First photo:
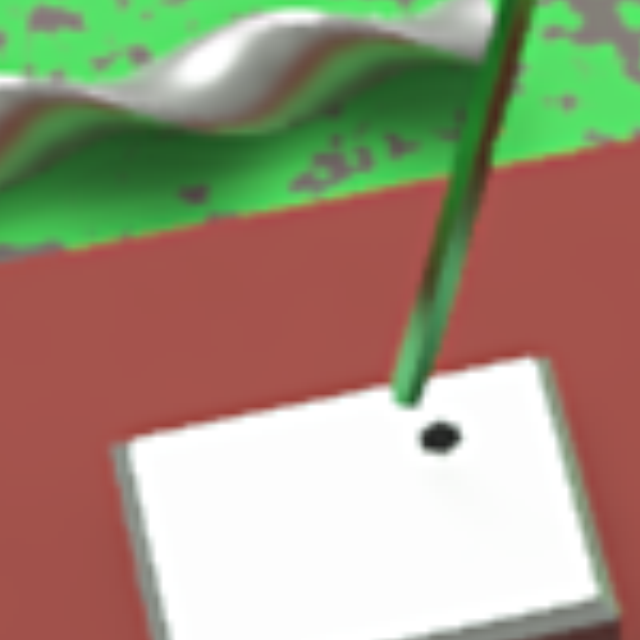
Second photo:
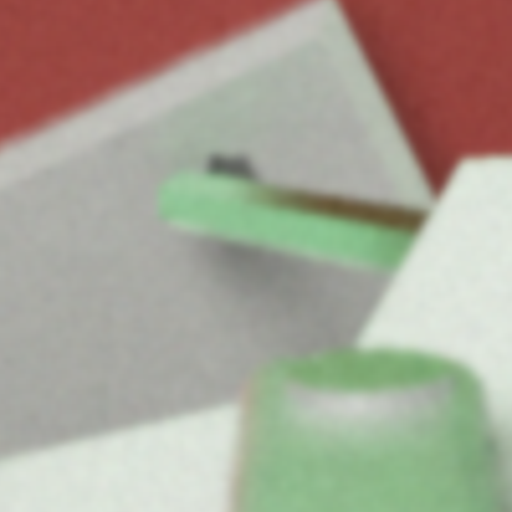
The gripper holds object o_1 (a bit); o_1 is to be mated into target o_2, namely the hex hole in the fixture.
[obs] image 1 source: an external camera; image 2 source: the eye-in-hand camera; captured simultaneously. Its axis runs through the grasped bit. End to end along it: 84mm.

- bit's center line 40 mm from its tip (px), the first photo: [500, 66]

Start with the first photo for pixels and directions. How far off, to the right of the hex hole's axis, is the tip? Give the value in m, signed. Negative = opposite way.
-0.0025

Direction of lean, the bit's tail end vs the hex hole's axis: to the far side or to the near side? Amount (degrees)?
far side, 1°
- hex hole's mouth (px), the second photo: [229, 191]

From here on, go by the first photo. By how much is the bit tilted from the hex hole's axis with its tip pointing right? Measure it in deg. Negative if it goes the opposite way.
-15

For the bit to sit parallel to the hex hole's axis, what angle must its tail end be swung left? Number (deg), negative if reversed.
15
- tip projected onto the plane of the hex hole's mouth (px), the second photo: [182, 189]
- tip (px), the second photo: [183, 200]
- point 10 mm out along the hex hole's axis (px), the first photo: [432, 359]
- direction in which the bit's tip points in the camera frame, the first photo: [-0.29, 0.72, 0.63]
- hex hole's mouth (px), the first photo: [440, 436]
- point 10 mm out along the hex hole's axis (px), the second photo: [233, 219]
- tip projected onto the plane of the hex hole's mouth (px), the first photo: [409, 431]
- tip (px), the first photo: [406, 401]
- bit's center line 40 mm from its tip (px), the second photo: [397, 241]
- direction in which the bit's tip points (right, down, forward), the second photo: [-0.46, -0.06, 0.88]

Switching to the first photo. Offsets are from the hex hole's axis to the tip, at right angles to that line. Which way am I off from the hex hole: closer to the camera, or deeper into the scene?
Deeper into the scene.

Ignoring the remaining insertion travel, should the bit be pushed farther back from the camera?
No.
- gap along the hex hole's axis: 0.0039 m

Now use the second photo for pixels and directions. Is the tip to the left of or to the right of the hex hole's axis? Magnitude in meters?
left, 0.0027 m

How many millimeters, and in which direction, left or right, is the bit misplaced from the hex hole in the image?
2.7 mm, left

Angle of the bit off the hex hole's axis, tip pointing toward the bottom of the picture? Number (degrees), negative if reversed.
6
